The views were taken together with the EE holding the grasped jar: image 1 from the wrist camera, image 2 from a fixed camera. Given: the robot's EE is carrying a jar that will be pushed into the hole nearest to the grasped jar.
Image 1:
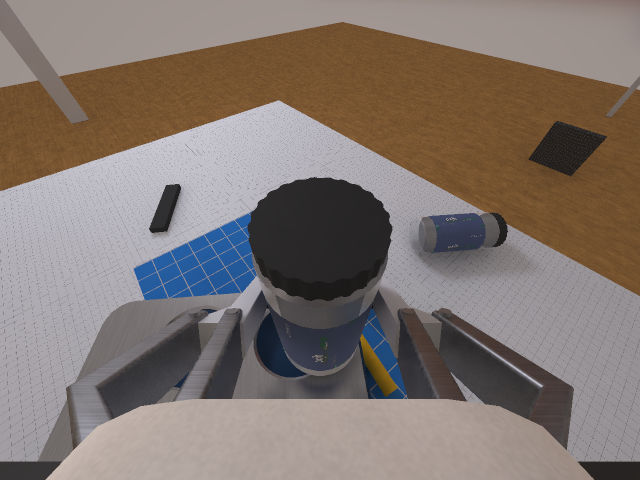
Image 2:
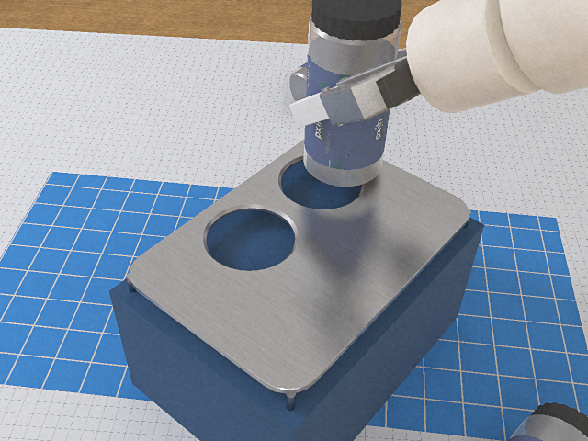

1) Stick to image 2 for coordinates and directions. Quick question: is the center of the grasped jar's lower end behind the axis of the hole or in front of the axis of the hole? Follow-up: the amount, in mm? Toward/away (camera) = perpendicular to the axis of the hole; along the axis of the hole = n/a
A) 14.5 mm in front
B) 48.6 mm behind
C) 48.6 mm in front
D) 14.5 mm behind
D
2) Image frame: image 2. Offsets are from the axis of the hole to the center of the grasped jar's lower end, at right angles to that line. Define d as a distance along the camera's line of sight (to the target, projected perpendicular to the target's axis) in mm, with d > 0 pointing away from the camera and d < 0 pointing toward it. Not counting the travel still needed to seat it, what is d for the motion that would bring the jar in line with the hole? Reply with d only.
-14.5
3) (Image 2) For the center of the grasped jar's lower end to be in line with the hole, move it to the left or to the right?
left
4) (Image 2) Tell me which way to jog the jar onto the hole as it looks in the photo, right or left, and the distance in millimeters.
Left, 13.9 millimeters
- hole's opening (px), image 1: (293, 335)
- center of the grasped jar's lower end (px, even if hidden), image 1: (319, 334)
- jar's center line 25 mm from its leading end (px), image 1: (319, 321)
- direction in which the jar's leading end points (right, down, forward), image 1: [0.00, 0.64, 0.77]
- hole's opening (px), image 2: (321, 180)
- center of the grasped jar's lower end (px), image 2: (342, 163)
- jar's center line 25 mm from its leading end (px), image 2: (345, 134)
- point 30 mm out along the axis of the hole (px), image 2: (323, 145)
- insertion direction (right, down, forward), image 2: [-0.03, 0.72, 0.69]
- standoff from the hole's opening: 5.0 mm
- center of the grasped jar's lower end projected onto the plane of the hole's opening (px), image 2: (342, 168)
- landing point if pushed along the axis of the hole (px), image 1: (319, 337)
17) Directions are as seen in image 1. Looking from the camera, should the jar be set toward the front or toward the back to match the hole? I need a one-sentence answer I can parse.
It should be set toward the back.
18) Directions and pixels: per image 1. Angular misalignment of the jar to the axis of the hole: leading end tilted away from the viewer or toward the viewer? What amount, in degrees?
0°
